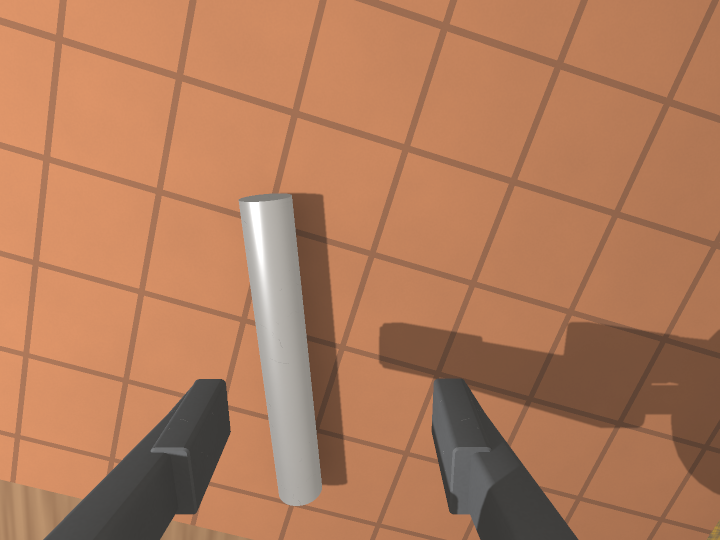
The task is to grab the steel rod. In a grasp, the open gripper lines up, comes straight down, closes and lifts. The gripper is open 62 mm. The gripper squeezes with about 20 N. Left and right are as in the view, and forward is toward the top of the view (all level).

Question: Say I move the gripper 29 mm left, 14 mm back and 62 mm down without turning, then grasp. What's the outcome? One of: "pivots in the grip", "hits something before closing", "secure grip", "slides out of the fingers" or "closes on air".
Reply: secure grip

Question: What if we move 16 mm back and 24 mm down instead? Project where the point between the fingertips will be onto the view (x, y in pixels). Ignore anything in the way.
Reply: (335, 406)

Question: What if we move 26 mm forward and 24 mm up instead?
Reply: (322, 368)

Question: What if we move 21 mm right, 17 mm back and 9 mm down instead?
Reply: (396, 435)

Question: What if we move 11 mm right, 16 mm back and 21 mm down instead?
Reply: (367, 412)
